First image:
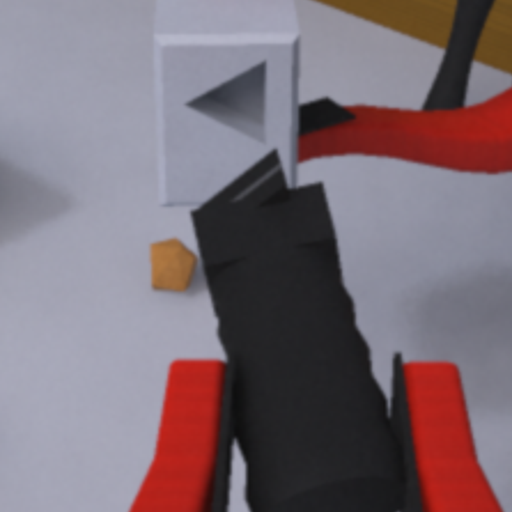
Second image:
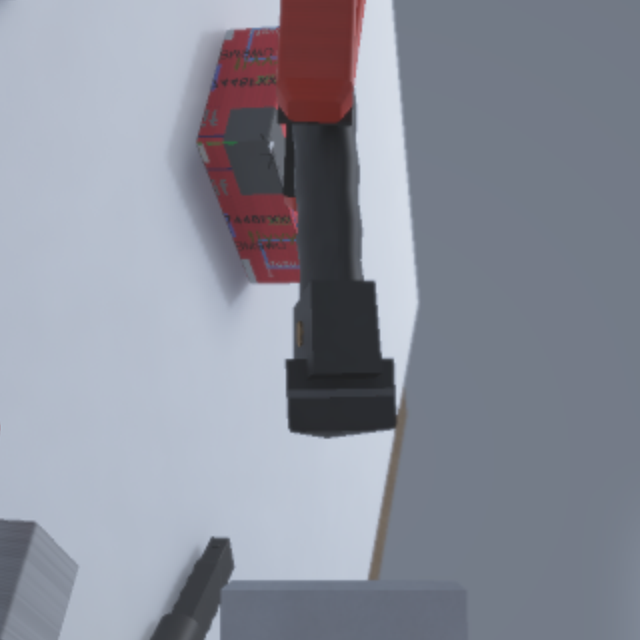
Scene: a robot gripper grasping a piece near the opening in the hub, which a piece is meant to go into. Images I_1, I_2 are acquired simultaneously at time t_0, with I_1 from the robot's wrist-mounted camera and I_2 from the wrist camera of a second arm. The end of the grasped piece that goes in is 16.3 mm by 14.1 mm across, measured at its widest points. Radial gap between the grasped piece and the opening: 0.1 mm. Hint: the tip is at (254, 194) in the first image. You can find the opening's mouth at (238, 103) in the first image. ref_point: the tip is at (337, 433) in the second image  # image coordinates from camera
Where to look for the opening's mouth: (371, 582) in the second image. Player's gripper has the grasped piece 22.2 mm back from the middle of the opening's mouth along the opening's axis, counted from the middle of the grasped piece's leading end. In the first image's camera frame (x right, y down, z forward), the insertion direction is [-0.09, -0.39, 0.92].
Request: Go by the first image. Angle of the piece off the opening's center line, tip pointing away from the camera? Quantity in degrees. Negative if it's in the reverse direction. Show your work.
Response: If it were straight, the piece would be seen about 31° from end-on
It's seen about 35° from end-on
Its rear end leans 35 - 31 = 4° away from the camera, so its tip points towards the camera
=> -4
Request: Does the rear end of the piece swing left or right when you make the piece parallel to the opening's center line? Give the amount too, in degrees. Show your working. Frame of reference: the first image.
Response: Tip at (254, 194)
50 mm back along its center line: (313, 428)
If it were straight, that would be at (272, 417)
The difference has a component of 40.4 px right
At about 8.45 px/mm, that's 40.4 / 8.45 = 4.8 mm
Its rear end leans asin(4.8 / 50) = 6° that way, so its tip points left
=> 6° left
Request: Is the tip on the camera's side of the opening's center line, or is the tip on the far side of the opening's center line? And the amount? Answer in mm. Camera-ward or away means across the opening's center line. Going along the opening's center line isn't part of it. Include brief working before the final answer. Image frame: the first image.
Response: The first image: tip at (254, 194), opening at (238, 103)
The second image: tip at (337, 433), opening at (371, 582)
Let g be the gap along the axis, d the offset away from the first image's camera, and s the offset to the right in the first image
s ≈ 1.5 mm
In the first image it looks 14.6 mm out along the axis: 0.45 g + 0.89 d - 0.01 s = 14.6
In the second image it looks 22.3 mm out along the axis: 1.0 g + 0.03 s = 22.3
Solving: g = 22.3 mm, d = 5.2 mm
=> 5.2 mm to the far side
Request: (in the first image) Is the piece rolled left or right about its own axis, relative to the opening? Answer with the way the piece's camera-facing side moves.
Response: Left
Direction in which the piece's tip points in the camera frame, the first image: [-0.19, -0.43, 0.88]
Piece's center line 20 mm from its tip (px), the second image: (331, 302)
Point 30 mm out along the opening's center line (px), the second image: (370, 386)
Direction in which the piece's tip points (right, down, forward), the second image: [0.04, 1.00, -0.05]
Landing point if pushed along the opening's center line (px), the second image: (337, 581)
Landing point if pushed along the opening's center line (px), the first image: (249, 128)
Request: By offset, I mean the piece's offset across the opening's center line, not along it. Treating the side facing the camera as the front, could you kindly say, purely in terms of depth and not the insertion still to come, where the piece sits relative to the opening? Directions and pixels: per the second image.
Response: In front of it
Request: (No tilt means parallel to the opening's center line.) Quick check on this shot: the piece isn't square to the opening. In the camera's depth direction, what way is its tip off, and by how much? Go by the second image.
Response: Away from the camera, 6°
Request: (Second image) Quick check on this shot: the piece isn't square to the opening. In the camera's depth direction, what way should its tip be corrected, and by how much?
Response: Toward the camera, 6°
